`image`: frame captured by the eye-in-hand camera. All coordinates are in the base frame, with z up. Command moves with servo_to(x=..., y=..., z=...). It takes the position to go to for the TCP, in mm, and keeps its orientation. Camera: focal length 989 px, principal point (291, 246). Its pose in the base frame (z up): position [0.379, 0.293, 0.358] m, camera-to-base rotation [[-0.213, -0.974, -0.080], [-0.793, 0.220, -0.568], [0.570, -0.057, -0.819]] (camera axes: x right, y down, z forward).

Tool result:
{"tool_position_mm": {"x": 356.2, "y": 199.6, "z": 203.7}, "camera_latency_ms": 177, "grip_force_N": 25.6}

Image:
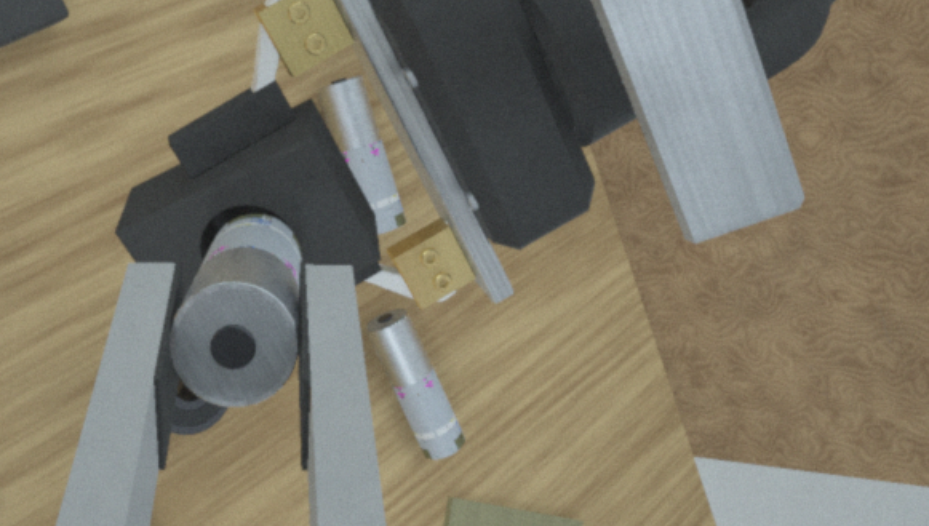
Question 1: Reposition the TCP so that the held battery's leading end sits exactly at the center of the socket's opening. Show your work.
Now at {"x": 356.2, "y": 199.6, "z": 203.7}
Move by {"x": 2.5, "y": -0.6, "z": -3.4}
x: 356.2 + 2.5 = 358.7
y: 199.6 - 0.6 = 199.0
z: 203.7 - 3.4 = 200.3
Answer: servo_to(x=358.7, y=199.0, z=200.3)

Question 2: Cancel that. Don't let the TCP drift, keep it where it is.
servo_to(x=356.2, y=199.6, z=203.7)

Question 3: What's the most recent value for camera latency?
177 ms
